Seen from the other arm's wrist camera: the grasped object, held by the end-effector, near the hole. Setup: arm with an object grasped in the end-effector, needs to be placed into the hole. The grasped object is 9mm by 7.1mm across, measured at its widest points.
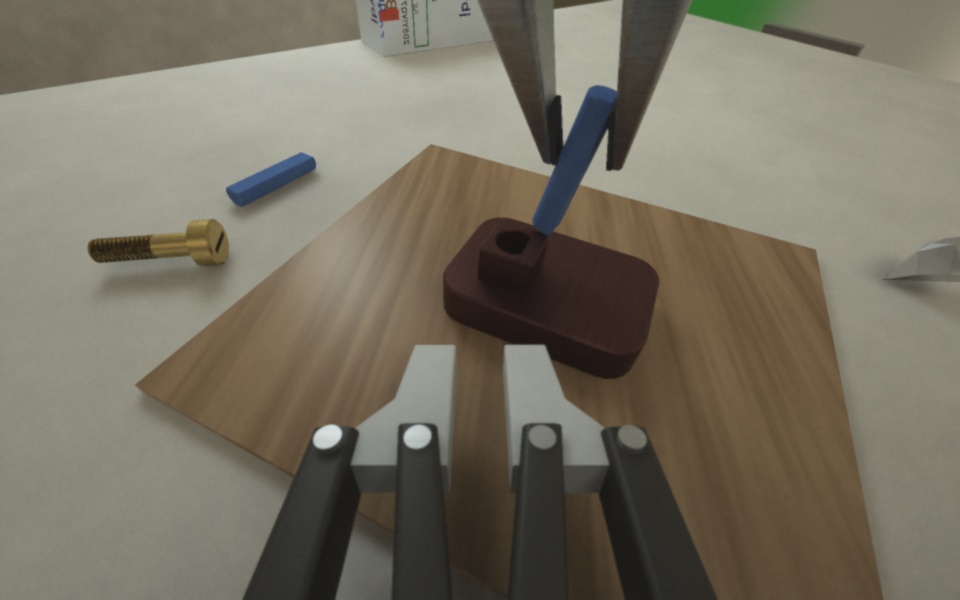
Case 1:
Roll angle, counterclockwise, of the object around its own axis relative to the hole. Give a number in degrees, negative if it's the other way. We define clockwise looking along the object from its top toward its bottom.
-8
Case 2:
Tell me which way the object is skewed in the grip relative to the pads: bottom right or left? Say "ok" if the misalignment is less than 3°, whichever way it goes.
left
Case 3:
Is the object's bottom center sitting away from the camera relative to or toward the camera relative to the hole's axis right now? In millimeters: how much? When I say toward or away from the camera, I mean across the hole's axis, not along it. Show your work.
Bottom at [546, 225], hole at [515, 241]
Gap along the axis ≈ 0.7 mm
Pushed straight in, it lands at [546, 227]
Its miss has a component of 18.4 px away from the camera
Scale that way ≈ 2.17 px/mm
Offset = 18.4 / 2.17 = 8.5 mm
Answer: away, 8.5 mm
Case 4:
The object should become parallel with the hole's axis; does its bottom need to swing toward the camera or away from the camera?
toward
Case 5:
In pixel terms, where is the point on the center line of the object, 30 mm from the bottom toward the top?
[593, 127]
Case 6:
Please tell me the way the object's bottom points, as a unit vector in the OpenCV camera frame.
[-0.23, 0.61, 0.76]
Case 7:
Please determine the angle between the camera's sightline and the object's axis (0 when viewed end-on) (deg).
54°
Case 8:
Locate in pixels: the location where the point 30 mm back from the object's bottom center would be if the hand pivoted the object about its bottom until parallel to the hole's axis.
[568, 119]
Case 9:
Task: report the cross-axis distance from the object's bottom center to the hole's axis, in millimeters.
11.6 mm
